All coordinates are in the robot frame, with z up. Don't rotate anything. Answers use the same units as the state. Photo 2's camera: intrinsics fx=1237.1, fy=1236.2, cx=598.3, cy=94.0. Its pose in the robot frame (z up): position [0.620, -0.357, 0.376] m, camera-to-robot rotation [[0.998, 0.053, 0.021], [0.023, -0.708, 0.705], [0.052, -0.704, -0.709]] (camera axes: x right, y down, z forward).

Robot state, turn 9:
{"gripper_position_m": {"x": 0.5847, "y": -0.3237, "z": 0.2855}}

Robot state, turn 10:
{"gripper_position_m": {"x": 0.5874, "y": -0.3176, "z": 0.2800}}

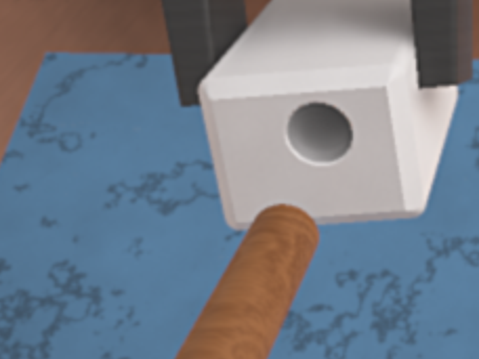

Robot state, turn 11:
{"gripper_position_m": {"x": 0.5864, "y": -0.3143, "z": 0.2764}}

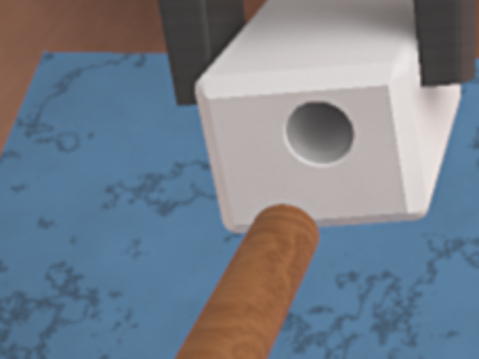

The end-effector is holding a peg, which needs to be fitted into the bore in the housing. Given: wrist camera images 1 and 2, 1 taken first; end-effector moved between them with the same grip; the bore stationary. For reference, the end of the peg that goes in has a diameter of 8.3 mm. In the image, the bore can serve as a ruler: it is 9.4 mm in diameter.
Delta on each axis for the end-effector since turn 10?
{"x": -0.0010, "y": 0.0033, "z": -0.0036}
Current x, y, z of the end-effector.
{"x": 0.5864, "y": -0.3143, "z": 0.2764}
